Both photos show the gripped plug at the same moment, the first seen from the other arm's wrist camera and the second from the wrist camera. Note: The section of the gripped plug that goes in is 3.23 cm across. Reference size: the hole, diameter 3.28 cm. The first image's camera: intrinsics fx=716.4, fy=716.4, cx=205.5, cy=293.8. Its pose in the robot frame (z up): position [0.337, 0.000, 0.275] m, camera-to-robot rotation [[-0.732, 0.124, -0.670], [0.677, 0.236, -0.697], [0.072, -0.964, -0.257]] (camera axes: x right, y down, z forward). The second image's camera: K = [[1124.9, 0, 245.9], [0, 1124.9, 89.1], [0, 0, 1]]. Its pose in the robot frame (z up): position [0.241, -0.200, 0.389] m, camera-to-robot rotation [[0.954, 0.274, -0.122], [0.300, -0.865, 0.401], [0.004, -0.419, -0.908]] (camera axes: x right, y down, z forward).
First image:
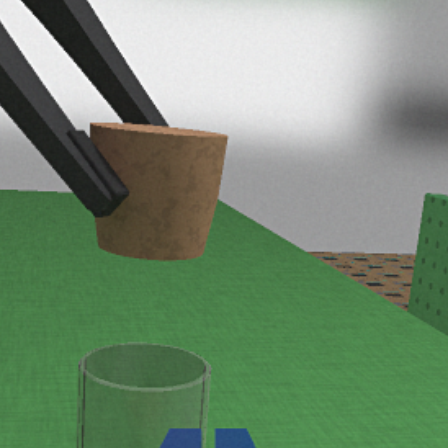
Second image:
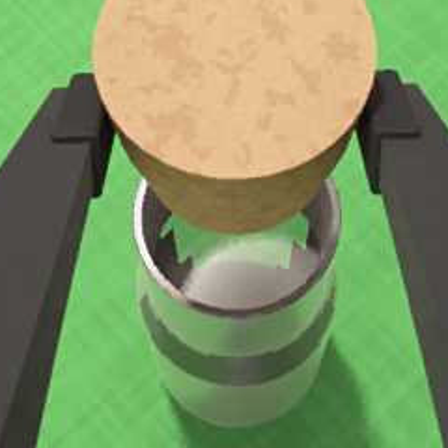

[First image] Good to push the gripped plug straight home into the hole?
Yes. It's lined up and straight, so guide it straight in.
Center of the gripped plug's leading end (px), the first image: (151, 247)
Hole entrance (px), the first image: (145, 364)
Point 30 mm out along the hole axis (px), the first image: (151, 255)
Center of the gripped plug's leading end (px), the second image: (235, 145)
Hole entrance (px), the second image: (236, 214)
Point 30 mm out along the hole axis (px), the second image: (236, 148)
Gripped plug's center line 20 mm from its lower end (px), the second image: (235, 83)
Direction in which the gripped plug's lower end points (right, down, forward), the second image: [0.00, 0.44, 0.90]
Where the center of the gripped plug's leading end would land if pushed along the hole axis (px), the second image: (236, 215)
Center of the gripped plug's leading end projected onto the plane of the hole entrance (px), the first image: (144, 363)
